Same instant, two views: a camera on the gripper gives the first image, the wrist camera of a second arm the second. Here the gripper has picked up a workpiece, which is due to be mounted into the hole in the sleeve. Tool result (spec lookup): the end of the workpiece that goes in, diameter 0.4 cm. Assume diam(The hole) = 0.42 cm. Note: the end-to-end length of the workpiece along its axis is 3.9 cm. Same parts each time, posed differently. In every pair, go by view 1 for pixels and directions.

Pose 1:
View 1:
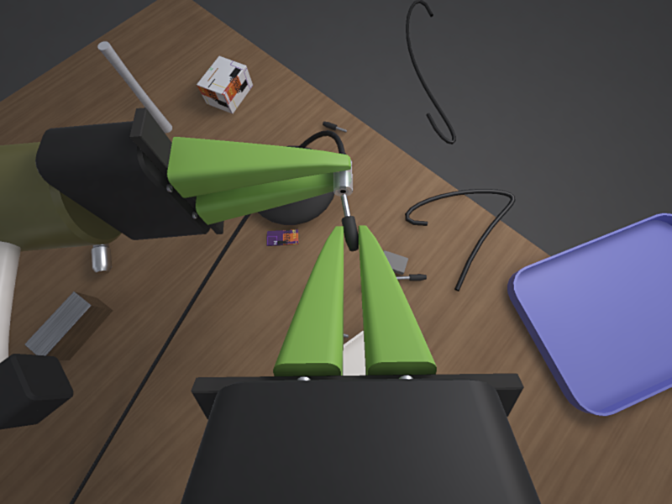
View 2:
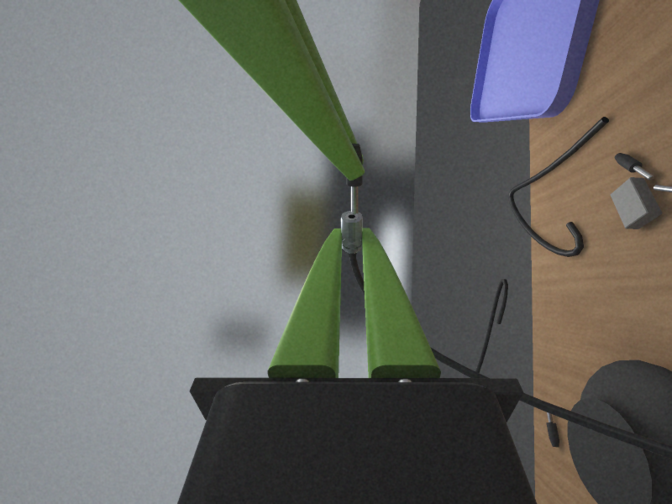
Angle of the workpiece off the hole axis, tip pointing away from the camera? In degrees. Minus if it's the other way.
0
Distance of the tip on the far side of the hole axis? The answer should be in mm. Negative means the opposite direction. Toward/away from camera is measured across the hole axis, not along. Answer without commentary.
1.8
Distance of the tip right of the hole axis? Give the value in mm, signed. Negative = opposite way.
0.2
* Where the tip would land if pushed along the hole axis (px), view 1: (343, 192)
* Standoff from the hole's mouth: 2.0 mm

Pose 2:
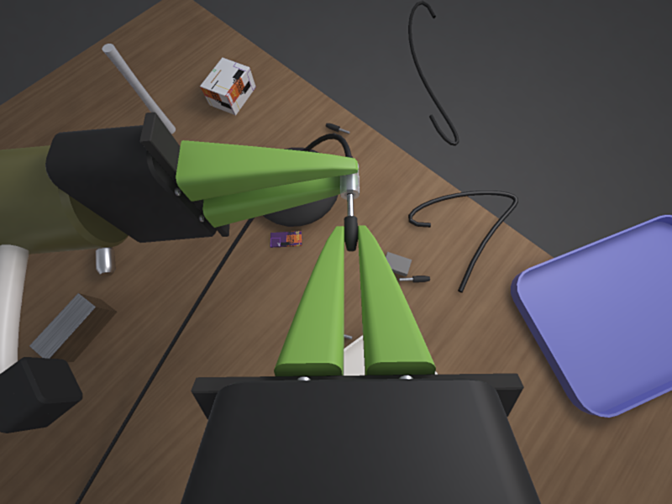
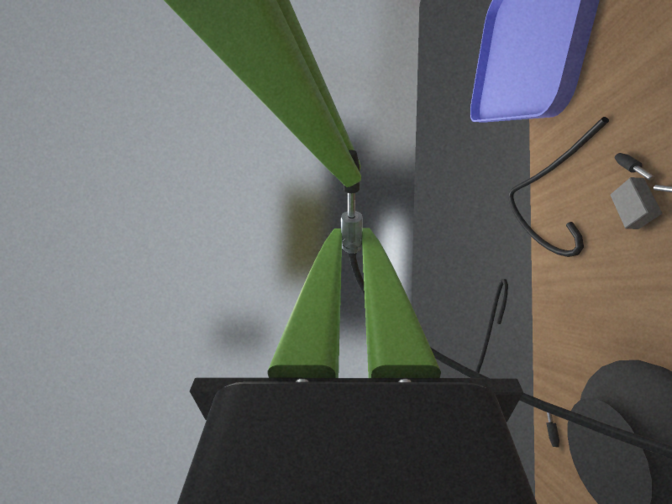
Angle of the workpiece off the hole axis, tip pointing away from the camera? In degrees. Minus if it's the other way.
0
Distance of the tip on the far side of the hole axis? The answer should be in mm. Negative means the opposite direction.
0.0
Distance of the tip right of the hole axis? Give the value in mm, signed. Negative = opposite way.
0.0
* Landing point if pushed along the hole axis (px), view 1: (350, 194)
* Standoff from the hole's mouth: 0.1 mm
